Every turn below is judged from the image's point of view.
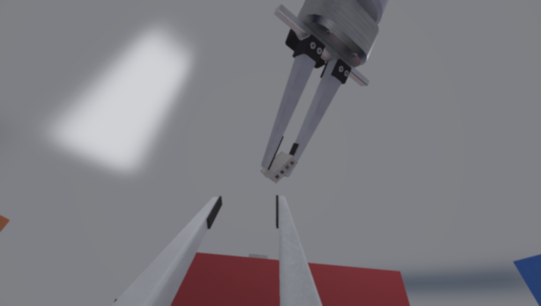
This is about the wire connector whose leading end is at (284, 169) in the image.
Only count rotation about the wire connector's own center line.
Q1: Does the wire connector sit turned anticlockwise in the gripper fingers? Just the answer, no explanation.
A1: no
